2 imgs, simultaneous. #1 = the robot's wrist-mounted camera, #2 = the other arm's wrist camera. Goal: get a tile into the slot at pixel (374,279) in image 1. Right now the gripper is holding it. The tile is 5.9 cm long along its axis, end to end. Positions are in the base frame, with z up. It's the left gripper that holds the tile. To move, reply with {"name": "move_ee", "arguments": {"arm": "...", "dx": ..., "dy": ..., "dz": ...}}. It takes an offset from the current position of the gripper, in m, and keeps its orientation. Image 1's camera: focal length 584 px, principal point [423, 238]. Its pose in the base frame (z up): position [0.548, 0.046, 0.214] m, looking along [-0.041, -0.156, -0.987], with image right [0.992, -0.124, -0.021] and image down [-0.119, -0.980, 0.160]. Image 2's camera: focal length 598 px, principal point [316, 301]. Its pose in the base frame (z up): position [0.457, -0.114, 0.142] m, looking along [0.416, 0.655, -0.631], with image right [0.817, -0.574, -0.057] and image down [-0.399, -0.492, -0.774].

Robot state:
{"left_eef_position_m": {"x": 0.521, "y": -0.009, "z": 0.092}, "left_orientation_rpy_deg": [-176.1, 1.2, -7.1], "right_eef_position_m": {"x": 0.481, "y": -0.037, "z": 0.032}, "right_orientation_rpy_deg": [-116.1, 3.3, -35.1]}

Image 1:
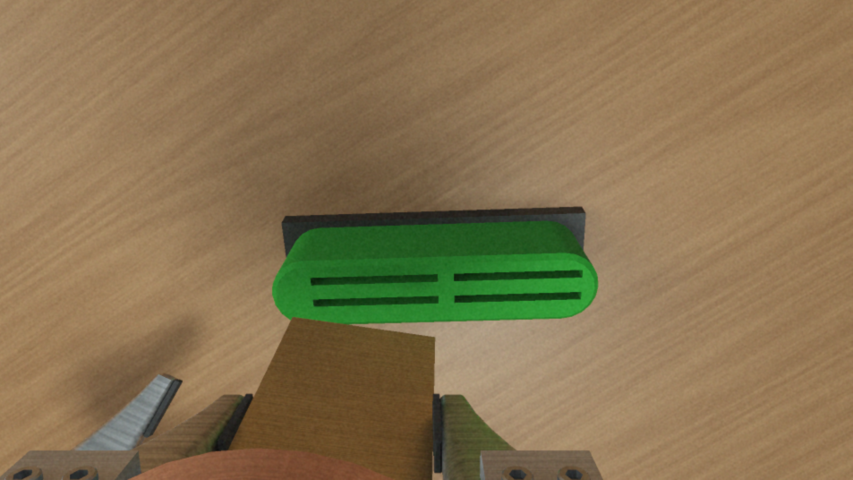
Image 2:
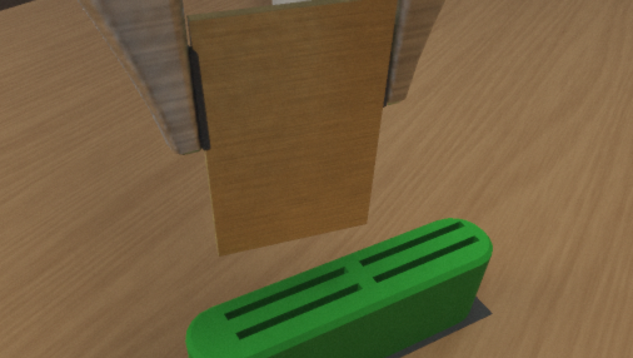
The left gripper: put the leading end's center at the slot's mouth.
{"name": "move_ee", "arguments": {"arm": "left", "dx": 0.002, "dy": 0.008, "dz": -0.024}}
